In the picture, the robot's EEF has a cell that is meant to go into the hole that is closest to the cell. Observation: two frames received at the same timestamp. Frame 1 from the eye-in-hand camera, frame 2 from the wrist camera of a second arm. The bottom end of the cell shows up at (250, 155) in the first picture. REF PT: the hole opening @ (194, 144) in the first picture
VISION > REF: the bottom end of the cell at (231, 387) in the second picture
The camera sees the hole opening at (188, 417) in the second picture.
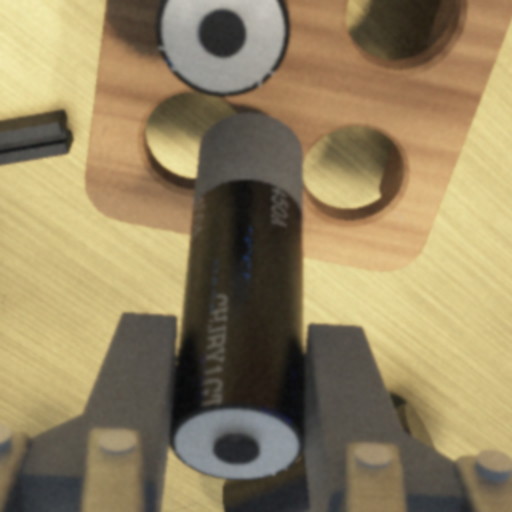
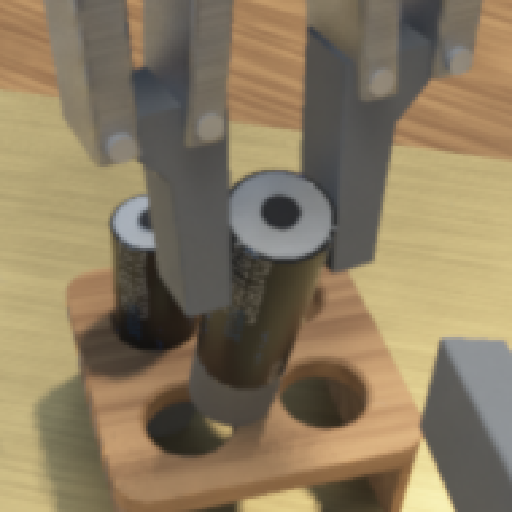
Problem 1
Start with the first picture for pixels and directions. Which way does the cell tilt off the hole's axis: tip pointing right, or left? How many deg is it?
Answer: 0°
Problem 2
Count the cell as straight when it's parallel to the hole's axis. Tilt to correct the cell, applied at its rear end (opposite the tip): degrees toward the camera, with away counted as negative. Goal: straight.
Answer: 14°
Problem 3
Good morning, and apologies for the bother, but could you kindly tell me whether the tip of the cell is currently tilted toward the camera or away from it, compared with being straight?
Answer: Toward
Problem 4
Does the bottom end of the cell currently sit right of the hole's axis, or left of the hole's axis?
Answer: right
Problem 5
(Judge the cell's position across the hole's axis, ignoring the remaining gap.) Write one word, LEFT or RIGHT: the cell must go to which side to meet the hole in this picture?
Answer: LEFT
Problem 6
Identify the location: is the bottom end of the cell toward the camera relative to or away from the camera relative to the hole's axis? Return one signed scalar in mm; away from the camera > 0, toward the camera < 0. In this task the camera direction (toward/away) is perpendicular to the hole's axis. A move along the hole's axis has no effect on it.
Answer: -0.9
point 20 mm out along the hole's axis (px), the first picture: (189, 188)
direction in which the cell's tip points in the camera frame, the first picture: [0.04, -0.78, 0.63]
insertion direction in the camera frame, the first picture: [0.01, -0.61, 0.80]
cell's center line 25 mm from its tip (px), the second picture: (246, 335)
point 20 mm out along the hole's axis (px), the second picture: (189, 362)
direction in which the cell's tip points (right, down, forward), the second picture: [-0.05, 0.46, 0.89]
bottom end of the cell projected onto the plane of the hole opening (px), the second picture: (231, 401)
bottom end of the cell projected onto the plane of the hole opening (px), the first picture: (250, 144)
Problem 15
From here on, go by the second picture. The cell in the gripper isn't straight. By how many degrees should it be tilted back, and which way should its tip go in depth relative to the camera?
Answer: 13°, tip toward the camera
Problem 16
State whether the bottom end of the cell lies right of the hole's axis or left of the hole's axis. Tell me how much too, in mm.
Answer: 10.1 mm right
